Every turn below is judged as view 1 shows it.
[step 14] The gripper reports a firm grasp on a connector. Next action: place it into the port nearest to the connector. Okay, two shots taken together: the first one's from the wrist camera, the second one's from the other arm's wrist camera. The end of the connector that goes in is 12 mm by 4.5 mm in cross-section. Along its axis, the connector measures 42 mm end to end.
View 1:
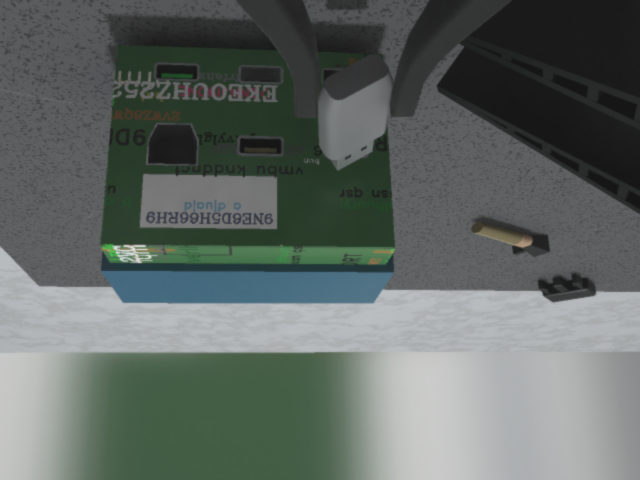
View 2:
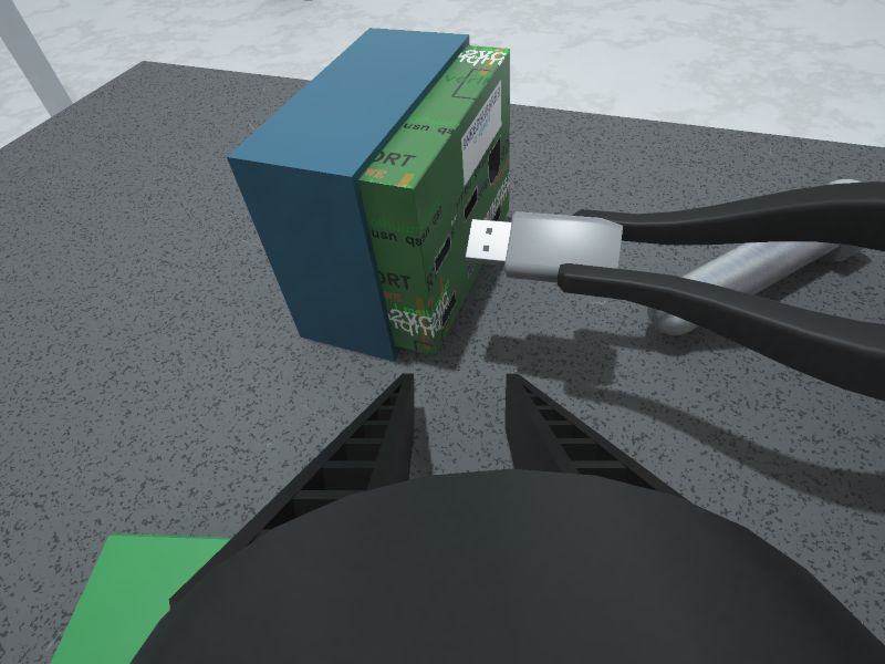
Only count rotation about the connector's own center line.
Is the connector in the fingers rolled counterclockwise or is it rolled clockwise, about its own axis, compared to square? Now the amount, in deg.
30° counterclockwise
